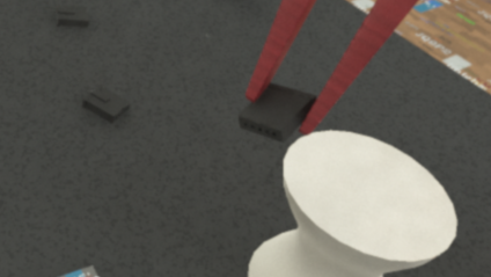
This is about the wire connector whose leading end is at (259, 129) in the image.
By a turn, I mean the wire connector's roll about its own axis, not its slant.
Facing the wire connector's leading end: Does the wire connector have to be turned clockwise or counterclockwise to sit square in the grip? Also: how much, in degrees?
clockwise, 28°
